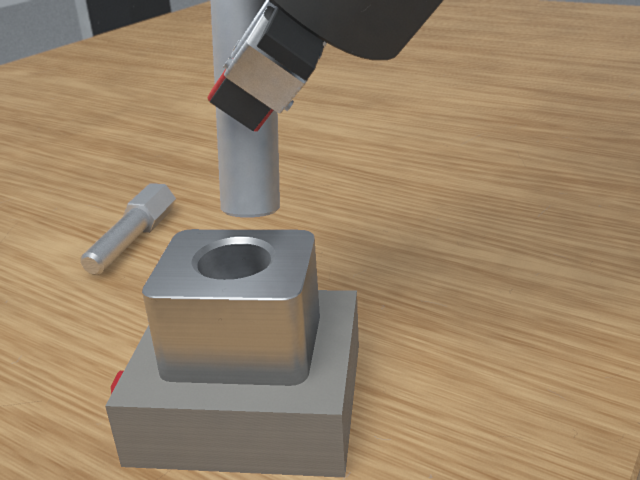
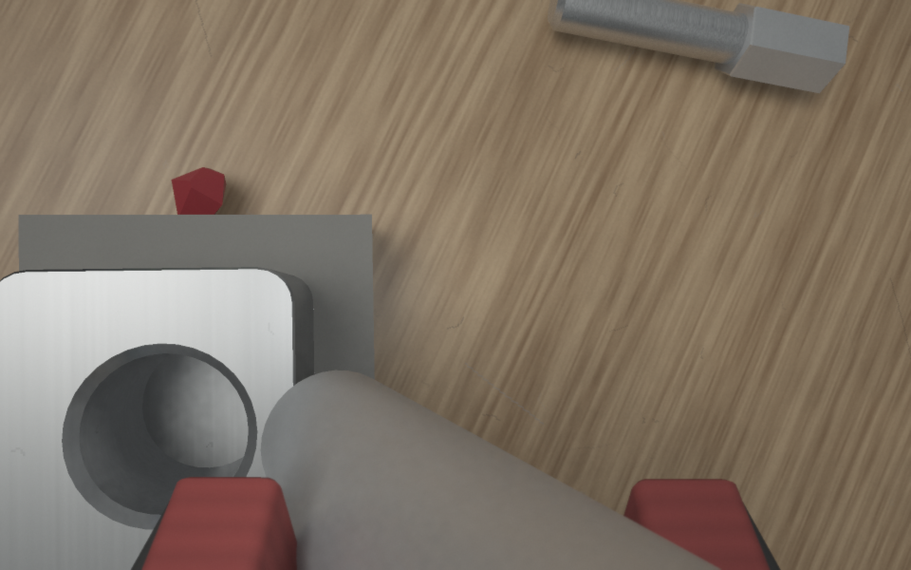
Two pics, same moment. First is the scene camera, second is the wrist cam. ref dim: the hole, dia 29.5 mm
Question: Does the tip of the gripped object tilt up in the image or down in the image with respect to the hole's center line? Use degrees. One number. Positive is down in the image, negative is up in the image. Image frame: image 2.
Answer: -0.7
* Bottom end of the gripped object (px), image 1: (250, 211)
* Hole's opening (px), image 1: (233, 257)
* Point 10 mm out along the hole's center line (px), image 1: (230, 235)
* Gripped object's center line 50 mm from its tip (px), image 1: (246, 93)
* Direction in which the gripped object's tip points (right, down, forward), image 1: [0.01, 0.96, 0.27]
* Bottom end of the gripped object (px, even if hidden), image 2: (334, 440)
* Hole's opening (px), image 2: (161, 436)
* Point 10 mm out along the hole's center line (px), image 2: (141, 449)
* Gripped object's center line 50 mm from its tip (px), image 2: (423, 546)
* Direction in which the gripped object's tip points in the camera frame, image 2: [-0.37, 0.00, 0.93]
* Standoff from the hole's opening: 5 mm
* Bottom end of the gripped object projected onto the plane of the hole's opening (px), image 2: (335, 434)
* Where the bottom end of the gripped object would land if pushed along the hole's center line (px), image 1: (251, 221)
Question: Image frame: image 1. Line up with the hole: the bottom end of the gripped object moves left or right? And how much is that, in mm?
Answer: Left, 9 mm
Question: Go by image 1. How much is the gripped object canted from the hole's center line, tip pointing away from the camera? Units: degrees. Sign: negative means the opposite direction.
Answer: -13.0
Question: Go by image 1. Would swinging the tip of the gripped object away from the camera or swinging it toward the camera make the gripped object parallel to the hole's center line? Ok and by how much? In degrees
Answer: Away, 13.0°
